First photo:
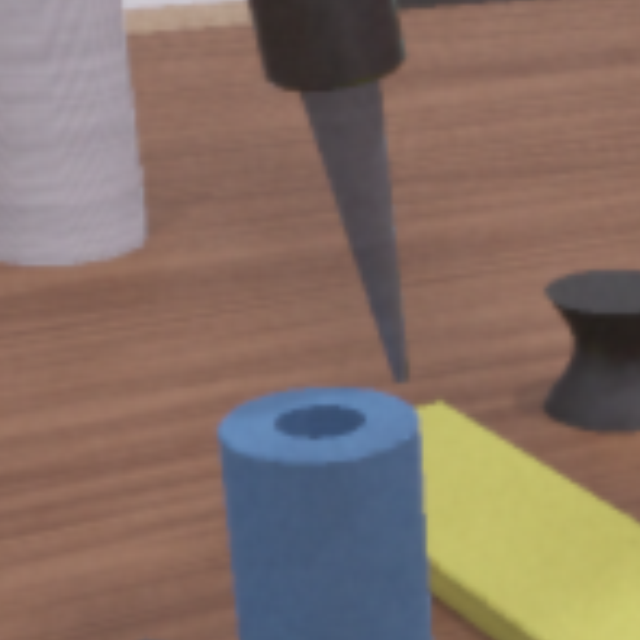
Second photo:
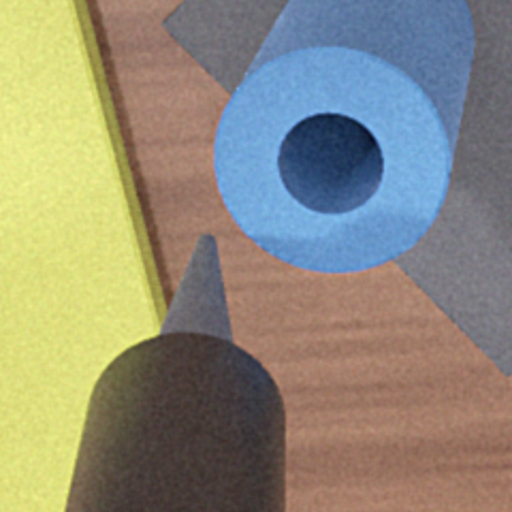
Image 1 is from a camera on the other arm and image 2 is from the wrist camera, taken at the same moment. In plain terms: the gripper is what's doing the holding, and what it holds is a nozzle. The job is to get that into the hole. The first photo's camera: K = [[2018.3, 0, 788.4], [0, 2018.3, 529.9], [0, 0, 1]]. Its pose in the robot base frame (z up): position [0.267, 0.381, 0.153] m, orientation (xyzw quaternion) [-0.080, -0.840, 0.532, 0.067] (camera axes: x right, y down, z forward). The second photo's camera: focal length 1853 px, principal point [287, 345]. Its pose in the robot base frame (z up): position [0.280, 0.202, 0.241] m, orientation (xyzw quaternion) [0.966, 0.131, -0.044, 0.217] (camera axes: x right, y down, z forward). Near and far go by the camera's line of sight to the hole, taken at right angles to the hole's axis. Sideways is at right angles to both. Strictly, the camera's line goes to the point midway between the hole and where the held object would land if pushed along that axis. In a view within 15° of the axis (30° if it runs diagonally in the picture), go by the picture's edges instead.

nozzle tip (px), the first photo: [402, 380]
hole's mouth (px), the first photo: [319, 421]
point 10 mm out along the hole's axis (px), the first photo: [314, 347]
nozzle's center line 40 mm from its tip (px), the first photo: [340, 88]
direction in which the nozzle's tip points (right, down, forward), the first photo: [0.10, 0.88, 0.47]
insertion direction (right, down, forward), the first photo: [-0.03, 0.91, 0.42]
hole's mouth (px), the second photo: [330, 164]
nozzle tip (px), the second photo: [207, 242]
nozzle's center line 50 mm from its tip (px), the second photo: [182, 462]
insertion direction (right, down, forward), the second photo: [0.14, -0.41, 0.90]
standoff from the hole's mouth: 0.3 mm
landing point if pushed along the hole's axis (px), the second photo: [207, 241]
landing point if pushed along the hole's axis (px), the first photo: [402, 382]
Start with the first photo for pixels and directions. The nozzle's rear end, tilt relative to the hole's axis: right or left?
left
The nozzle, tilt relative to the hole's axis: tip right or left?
right
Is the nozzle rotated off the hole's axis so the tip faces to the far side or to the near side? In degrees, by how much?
far side, 1°
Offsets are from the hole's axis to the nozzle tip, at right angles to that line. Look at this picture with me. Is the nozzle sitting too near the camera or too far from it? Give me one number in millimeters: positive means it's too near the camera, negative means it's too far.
-12.4 mm
